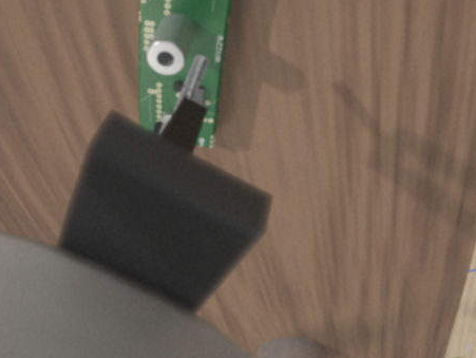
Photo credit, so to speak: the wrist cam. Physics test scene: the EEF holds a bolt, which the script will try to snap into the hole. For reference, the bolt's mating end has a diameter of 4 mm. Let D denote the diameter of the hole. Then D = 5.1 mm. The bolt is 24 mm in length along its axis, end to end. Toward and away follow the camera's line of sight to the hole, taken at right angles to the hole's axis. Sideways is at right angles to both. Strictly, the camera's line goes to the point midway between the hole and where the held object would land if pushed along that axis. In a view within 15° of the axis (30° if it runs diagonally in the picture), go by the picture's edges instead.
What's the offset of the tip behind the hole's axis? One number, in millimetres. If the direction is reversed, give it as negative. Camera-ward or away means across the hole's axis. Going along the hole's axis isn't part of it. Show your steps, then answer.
Tip at [202, 59], hole at [165, 59]
Gap along the axis ≈ 3.2 mm
Pushed straight in, it lands at [204, 52]
Its miss has a component of 18.6 px toward the viewer
Scale that way ≈ 3.03 px/mm
Offset = 18.6 / 3.03 = 6.1 mm
Answer: -6.1
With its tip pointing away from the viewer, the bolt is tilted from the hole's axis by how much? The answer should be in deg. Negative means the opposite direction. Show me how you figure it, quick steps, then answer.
Tip at [202, 59]
10 mm back along its center line: [188, 91]
If it were straight, that would be at [196, 81]
The difference has a component of 14.7 px away from the viewer
At about 3.13 px/mm, that's 14.7 / 3.13 = 4.7 mm
Its tail end leans asin(4.7 / 10) = 28° that way, so its tip points toward the viewer
Answer: -28
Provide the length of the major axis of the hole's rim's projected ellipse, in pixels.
18 px
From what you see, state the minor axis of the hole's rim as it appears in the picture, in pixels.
15 px
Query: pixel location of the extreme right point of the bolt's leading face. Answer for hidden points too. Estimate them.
[209, 61]
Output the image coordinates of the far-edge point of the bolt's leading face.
[201, 62]
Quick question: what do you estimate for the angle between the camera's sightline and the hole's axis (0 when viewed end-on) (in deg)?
37 deg
